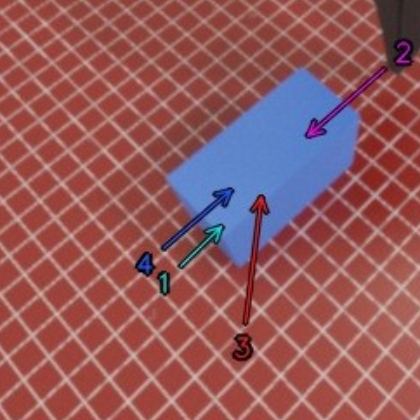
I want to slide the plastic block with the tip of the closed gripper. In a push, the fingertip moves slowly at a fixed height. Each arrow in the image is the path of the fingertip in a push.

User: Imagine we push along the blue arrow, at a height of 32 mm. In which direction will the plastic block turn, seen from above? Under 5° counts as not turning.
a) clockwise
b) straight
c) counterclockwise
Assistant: b
